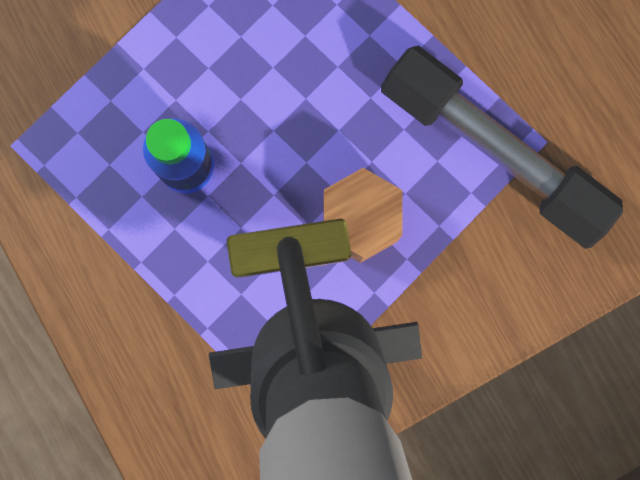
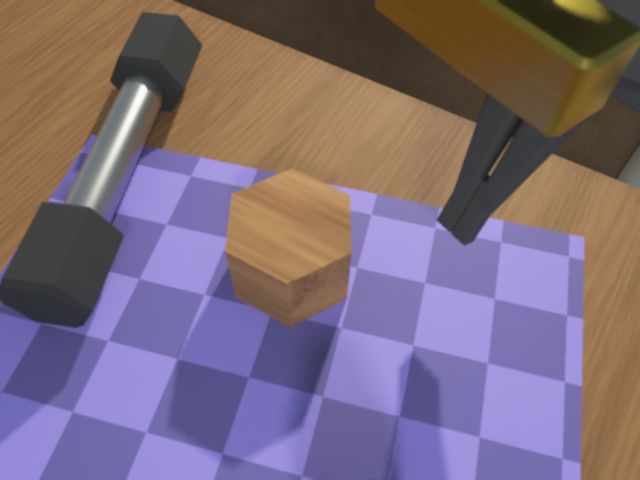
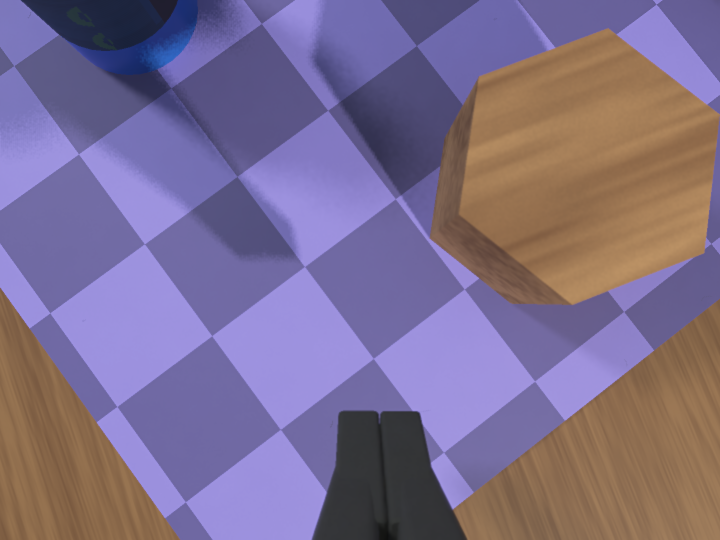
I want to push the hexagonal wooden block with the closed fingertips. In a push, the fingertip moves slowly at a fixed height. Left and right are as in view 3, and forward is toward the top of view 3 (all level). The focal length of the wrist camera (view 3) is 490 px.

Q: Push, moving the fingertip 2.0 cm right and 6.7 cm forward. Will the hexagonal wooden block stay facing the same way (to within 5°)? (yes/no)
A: no

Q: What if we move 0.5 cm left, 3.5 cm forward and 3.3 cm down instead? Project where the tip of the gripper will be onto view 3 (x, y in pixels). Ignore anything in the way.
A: (357, 278)

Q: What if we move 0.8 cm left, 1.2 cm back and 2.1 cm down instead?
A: (344, 451)
